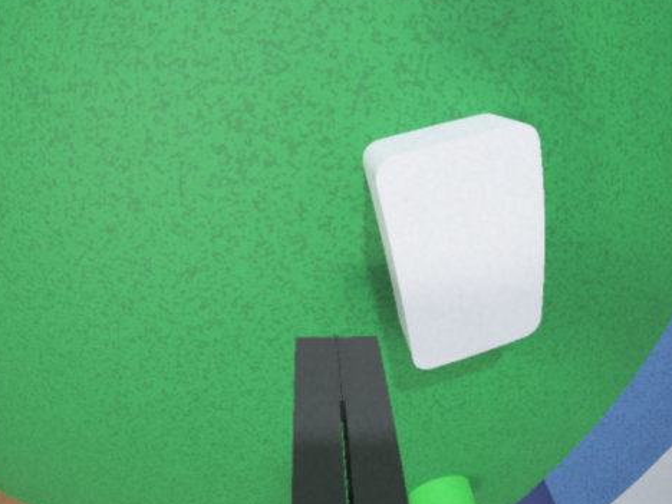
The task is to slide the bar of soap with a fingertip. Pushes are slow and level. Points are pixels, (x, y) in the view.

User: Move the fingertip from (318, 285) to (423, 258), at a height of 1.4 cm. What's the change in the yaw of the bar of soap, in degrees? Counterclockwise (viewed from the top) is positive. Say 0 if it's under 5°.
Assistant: 0
